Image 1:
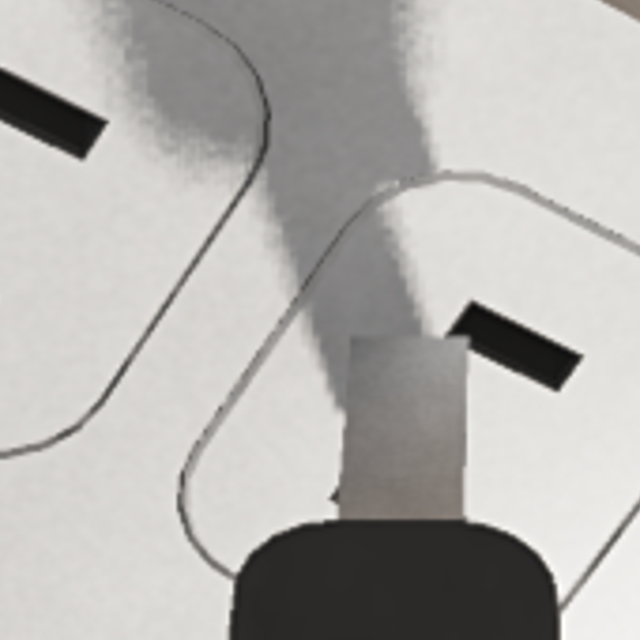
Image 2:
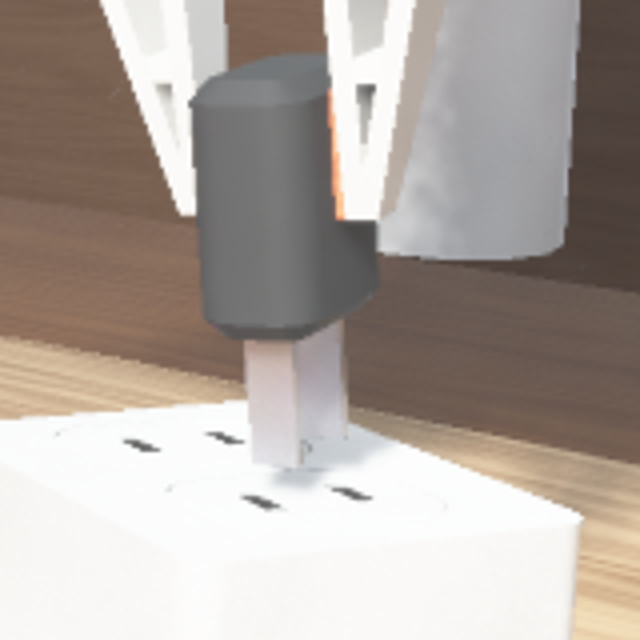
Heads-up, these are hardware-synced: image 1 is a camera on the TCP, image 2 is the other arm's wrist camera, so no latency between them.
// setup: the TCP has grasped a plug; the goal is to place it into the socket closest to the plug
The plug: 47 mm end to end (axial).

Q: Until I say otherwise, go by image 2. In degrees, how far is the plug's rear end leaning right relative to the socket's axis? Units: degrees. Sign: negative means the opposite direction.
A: -5.9
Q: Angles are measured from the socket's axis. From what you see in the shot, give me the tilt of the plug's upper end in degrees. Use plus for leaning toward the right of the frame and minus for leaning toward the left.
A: -5.9°
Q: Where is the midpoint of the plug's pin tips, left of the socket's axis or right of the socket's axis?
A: left
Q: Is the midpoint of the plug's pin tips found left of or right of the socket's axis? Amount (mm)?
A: left, 1.0 mm
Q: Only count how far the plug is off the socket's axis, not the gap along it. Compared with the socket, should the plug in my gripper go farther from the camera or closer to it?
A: It should go closer to the camera.
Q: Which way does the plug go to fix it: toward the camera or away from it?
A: Toward the camera, 4.2 mm.
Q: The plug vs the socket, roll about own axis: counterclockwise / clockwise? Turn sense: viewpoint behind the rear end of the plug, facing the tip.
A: counterclockwise
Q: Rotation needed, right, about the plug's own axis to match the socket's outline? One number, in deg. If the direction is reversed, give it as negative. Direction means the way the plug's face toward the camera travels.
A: -32.4
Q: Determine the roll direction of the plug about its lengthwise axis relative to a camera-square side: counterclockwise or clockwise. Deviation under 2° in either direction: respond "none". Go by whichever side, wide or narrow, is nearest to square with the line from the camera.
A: clockwise
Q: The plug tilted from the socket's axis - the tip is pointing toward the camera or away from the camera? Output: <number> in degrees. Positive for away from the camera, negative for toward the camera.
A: 3.2
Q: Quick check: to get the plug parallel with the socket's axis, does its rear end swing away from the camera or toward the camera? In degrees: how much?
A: away, 3.2°
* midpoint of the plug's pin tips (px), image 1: [411, 433]
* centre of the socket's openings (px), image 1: [455, 428]
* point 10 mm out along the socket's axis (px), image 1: [465, 545]
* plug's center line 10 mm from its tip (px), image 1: [405, 570]
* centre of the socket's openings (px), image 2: [306, 497]
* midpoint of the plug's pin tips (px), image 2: [301, 452]
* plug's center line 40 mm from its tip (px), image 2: [282, 129]
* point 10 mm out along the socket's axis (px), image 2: [310, 417]
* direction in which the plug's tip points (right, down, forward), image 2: [0.08, 0.97, 0.24]
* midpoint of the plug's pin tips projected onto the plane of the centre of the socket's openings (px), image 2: [299, 489]
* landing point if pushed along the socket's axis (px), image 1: [408, 381]
